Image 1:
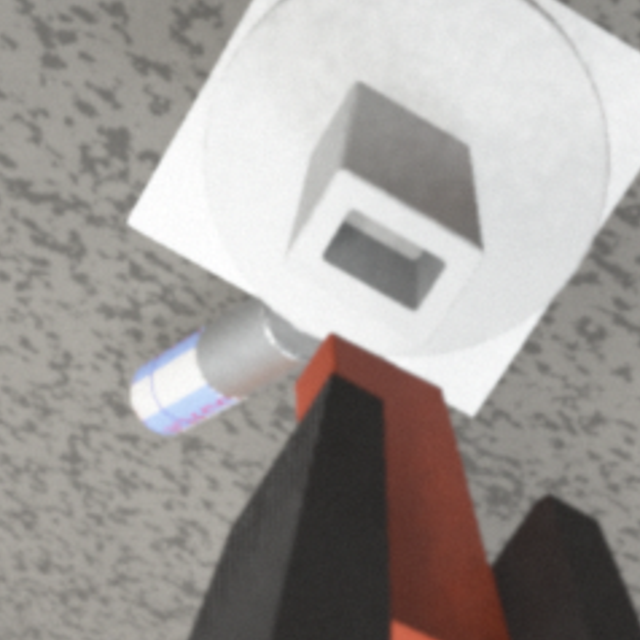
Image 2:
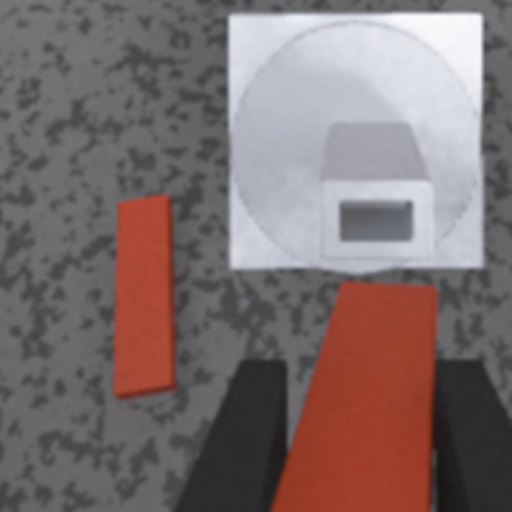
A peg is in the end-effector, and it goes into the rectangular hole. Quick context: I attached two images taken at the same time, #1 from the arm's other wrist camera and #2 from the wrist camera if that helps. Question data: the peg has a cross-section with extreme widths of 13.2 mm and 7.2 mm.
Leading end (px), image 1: [369, 388]
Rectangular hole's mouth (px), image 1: [383, 260]
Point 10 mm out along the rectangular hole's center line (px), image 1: [382, 288]
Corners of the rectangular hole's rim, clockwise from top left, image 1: [350, 205], [449, 262], [415, 314], [318, 258]
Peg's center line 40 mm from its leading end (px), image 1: [410, 633]
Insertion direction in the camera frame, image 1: [0.00, -0.34, 0.94]
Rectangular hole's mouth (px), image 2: [376, 220]
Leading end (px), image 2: [388, 309]
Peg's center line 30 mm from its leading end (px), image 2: [366, 444]
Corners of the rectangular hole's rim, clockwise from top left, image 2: [338, 200], [413, 199], [413, 241], [339, 242]
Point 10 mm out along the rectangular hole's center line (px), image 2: [378, 240]
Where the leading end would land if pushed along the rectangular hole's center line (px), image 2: [378, 217]
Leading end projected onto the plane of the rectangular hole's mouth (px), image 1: [378, 262]
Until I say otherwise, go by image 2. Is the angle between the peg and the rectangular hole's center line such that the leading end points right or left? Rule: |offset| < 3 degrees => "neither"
Right
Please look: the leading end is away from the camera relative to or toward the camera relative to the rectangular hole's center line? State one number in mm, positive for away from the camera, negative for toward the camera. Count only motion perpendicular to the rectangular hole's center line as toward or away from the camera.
-1
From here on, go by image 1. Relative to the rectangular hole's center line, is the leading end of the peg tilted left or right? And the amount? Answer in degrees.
Left, 6 degrees
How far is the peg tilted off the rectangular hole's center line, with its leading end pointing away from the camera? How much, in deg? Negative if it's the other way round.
-3
